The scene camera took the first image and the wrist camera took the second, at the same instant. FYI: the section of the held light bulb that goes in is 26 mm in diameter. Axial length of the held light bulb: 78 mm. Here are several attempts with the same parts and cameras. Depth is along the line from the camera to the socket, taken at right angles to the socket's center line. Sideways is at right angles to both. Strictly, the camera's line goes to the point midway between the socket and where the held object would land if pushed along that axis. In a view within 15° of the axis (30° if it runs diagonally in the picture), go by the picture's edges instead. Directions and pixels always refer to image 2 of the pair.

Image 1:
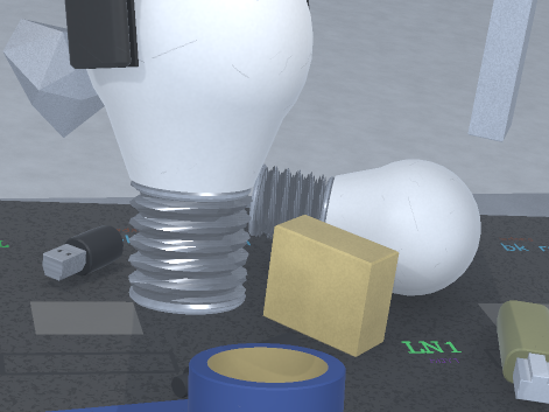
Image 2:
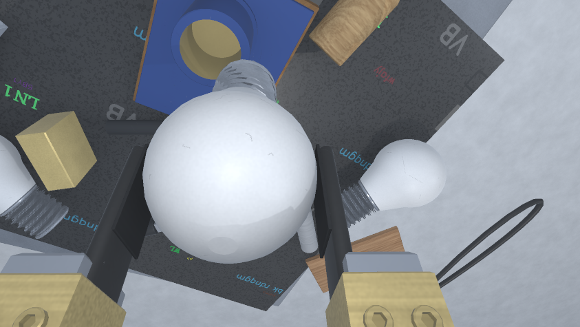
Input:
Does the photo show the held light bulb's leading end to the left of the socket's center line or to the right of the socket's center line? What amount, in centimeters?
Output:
1.9 cm right
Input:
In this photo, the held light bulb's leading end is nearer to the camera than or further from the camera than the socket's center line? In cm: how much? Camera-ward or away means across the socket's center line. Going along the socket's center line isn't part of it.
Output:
0.3 cm further
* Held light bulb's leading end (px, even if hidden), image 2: (246, 87)
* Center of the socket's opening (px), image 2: (210, 51)
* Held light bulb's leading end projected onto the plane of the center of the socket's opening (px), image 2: (248, 71)

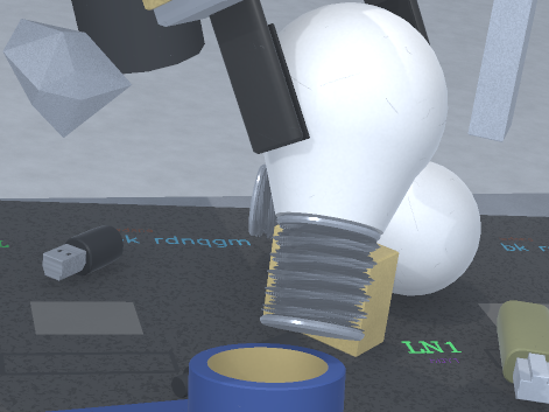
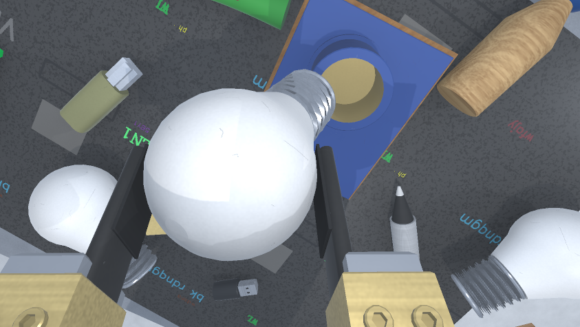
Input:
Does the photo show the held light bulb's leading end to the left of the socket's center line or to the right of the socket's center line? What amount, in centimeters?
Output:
1.7 cm left
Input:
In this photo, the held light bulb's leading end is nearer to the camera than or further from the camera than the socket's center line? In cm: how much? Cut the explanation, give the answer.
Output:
0.1 cm further
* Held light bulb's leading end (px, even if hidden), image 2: (307, 98)
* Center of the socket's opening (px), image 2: (349, 92)
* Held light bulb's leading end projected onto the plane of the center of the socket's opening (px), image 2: (307, 96)
